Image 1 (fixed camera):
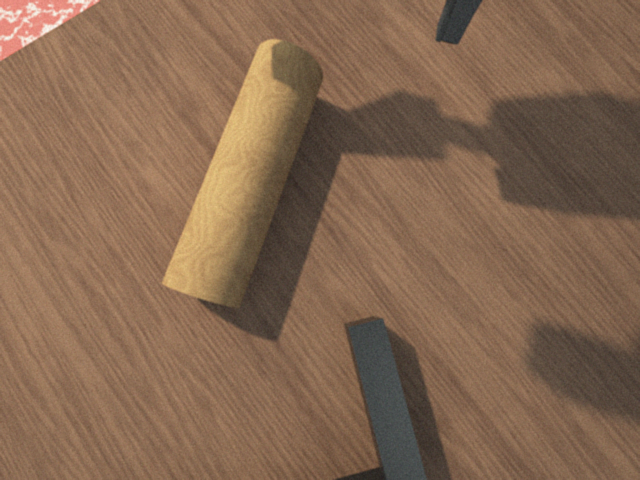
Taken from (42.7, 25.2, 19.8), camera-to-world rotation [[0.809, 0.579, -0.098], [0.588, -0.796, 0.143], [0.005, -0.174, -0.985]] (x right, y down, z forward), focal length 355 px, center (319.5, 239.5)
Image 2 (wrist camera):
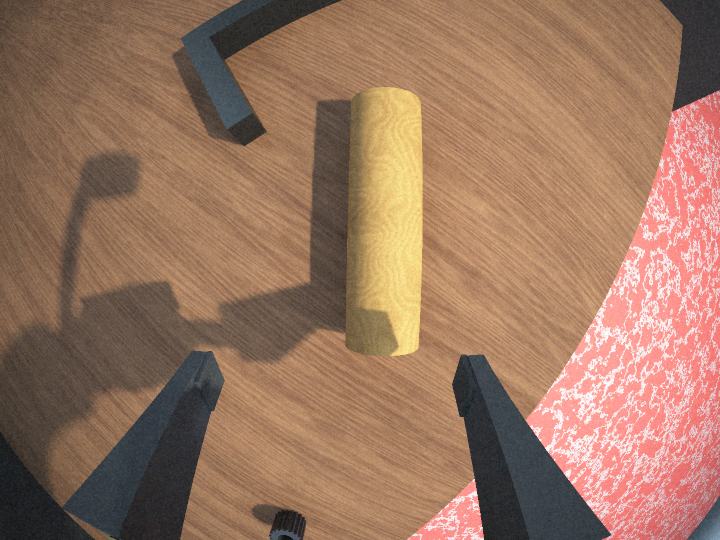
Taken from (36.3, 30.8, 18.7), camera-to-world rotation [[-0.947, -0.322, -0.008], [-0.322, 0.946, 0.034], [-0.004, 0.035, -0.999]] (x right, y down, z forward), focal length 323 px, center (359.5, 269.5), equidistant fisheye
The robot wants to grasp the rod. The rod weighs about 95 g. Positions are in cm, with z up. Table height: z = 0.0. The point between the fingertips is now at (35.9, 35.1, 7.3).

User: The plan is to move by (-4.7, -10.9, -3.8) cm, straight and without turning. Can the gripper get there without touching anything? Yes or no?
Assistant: No

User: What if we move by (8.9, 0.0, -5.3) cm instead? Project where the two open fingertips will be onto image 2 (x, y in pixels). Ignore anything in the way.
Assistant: (136, 281) and (270, 283)

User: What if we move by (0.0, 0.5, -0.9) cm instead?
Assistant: (225, 369) and (445, 373)

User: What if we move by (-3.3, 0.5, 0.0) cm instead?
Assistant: (294, 407) and (520, 398)

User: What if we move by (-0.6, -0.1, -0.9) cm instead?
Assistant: (241, 362) and (463, 363)

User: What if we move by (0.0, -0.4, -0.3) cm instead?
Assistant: (224, 354) and (458, 357)

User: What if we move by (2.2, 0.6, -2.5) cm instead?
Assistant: (198, 343) and (390, 349)

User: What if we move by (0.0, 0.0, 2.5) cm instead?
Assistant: (188, 389) and (478, 396)
